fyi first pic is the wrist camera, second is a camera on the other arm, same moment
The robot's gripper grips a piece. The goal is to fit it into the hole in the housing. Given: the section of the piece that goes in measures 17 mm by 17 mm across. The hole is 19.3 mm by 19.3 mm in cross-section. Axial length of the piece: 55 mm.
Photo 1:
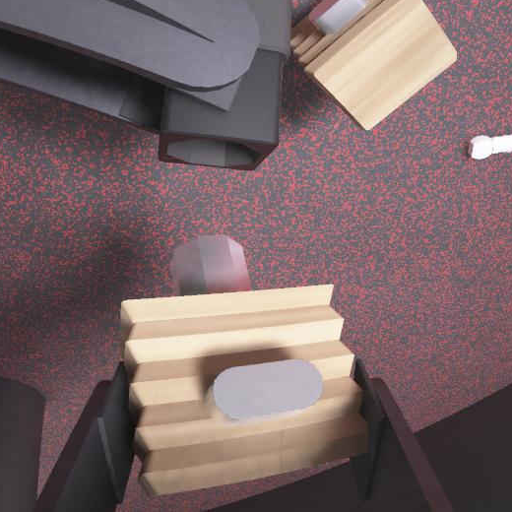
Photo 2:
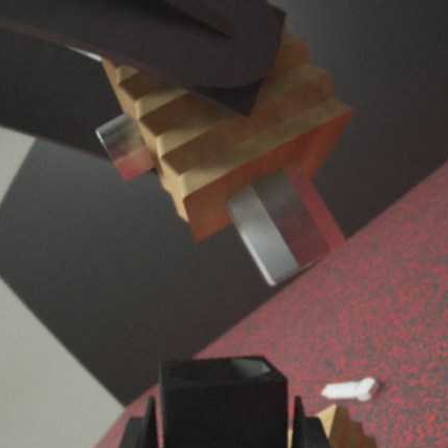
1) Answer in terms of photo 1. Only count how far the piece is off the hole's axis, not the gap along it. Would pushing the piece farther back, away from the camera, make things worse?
Yes

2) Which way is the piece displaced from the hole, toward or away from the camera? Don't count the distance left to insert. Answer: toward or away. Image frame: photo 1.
away

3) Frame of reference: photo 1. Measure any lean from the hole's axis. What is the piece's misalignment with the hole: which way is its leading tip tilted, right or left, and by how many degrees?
Left, 13 degrees

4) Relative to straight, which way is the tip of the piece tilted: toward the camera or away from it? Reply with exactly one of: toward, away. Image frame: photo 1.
away

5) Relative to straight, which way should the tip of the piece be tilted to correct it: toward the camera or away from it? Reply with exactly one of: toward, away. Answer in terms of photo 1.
toward

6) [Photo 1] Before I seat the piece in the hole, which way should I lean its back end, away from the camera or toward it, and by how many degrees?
Away from the camera, by 26 degrees.
